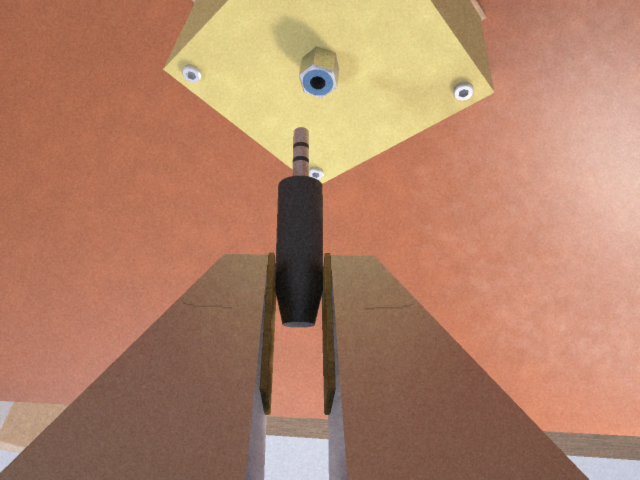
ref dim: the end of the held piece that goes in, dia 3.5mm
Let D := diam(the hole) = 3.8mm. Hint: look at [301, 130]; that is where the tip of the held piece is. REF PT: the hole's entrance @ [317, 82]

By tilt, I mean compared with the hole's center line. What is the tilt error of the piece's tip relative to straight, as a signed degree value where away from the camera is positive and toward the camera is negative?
-12°
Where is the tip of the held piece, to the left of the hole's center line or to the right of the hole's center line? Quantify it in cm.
0.20 cm left
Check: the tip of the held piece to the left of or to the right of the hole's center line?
Left
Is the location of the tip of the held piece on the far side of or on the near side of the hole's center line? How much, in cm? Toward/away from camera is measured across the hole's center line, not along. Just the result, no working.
0.19 cm to the far side
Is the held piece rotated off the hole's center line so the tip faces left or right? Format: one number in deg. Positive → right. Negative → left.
-8
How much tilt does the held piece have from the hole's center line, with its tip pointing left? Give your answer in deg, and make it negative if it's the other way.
8
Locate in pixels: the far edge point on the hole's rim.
[316, 89]
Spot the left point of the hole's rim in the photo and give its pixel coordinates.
[310, 81]
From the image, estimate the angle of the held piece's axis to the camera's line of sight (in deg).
55
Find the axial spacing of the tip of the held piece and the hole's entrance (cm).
1.46
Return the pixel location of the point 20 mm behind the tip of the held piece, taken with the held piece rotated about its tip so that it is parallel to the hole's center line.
[288, 200]
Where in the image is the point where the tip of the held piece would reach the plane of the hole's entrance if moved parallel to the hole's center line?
[308, 87]
